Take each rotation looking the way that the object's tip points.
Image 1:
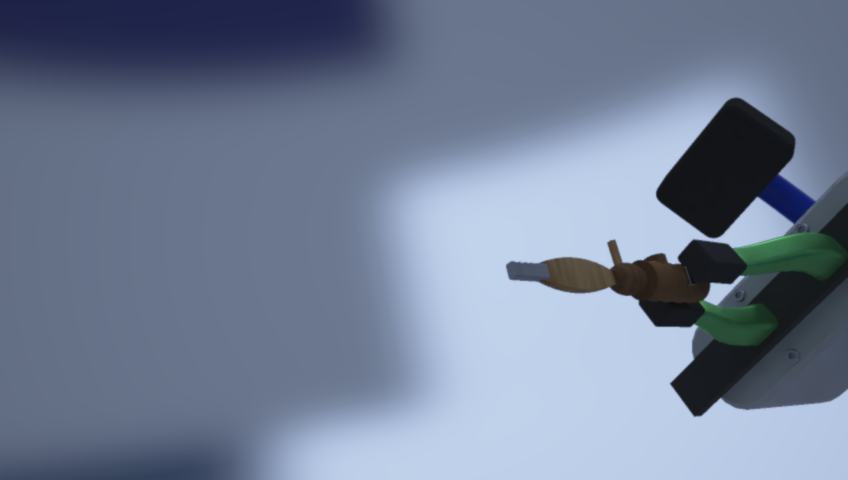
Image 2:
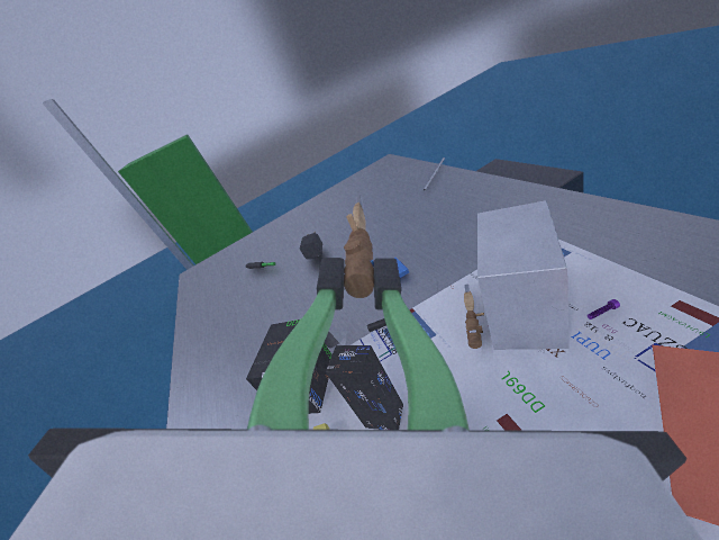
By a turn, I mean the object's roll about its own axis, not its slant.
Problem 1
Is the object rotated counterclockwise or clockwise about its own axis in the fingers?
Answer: Counterclockwise
